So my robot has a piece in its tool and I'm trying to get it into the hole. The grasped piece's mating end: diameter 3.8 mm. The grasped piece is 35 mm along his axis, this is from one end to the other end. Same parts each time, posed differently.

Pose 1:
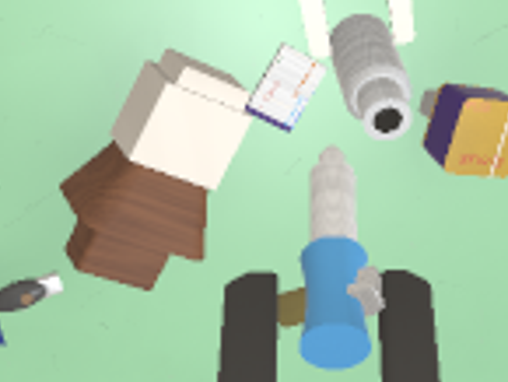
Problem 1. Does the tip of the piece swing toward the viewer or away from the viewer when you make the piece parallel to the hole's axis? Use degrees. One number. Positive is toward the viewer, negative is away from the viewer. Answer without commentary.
-3.5
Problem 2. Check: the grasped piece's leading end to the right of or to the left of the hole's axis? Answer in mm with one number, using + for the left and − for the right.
+8.9

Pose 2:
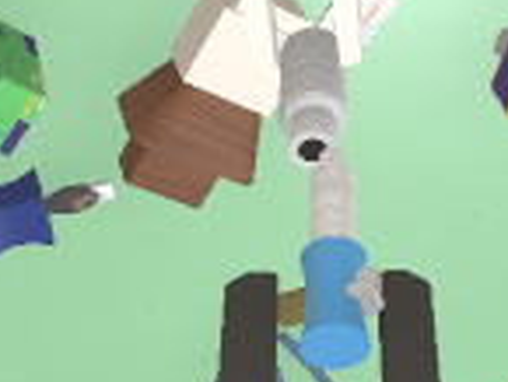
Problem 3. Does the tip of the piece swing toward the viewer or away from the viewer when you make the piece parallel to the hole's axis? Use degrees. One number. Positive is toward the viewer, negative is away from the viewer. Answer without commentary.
0.0
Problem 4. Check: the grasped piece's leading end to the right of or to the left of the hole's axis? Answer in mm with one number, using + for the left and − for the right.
-2.7

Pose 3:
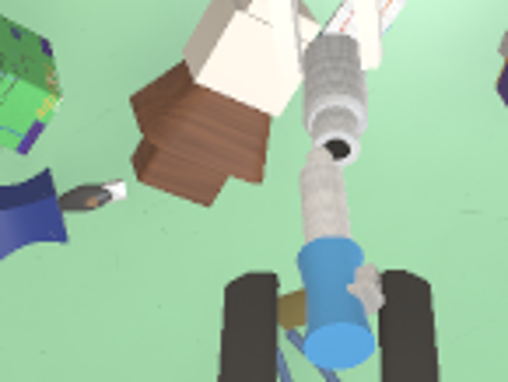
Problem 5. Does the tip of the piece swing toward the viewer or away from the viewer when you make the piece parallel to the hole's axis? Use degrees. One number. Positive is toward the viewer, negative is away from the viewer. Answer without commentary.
+0.1
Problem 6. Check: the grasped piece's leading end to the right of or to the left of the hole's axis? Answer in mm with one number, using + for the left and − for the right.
+2.6
